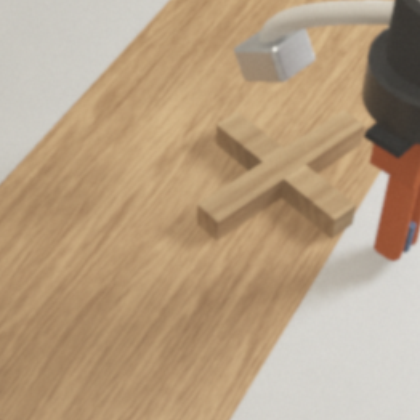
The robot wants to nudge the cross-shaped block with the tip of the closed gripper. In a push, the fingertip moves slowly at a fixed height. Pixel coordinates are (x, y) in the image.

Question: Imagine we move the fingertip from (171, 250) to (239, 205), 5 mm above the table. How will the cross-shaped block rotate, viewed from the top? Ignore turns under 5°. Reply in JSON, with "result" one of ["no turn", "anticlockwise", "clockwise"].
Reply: {"result": "no turn"}
